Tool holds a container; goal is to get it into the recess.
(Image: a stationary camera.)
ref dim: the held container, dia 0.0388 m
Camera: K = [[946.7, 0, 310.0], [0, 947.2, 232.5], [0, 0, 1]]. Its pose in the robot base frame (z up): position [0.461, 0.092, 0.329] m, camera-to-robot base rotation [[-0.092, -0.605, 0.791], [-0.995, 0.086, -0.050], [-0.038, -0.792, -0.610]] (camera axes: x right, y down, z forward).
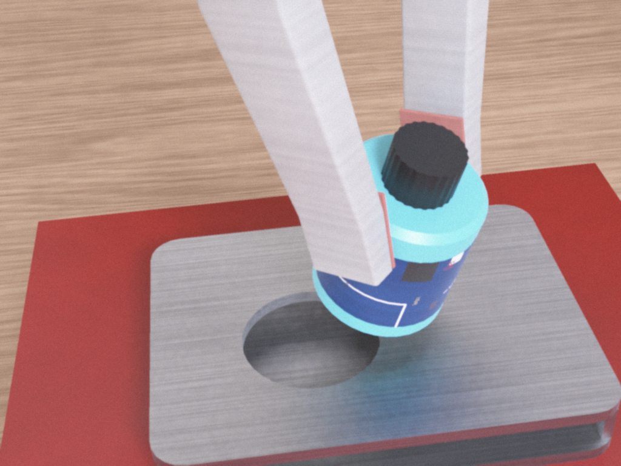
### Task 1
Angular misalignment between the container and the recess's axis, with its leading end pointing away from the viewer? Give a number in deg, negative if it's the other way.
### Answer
12
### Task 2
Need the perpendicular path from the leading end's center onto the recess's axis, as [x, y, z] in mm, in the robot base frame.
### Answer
[-6.6, 20.2, 0.0]
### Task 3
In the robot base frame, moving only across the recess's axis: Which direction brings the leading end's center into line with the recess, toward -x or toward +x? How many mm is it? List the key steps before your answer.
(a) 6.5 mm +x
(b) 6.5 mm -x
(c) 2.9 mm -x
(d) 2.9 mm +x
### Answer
Move to the right ≈ -19.4 mm, along [-0.11, -0.99, 0.00]
Move away from the viewer ≈ -8.7 mm, along [0.99, -0.11, 0.00]
x: -19.4 × -0.11 + -8.7 × 0.99 = -6.5 mm
=> b
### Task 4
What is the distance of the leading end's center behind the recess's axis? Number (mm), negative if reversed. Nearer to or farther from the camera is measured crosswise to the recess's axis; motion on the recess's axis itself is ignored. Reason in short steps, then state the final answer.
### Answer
Leading end at (376, 284), recess at (311, 337)
Gap along the axis ≈ 12.2 mm
Pushed straight in, it lands at (376, 315)
Its miss has a component of 20.3 px away from the viewer
Scale that way ≈ 2.34 px/mm
Offset = 20.3 / 2.34 = 8.7 mm
=> 8.7
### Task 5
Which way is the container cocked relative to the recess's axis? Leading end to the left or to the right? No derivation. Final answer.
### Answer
left
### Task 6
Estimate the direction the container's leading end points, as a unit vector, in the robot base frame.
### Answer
[0.22, 0.20, -0.95]
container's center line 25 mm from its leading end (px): (398, 228)
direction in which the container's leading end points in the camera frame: [-0.19, 0.64, 0.74]
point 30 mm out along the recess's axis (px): (306, 257)
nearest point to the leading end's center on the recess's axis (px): (309, 305)
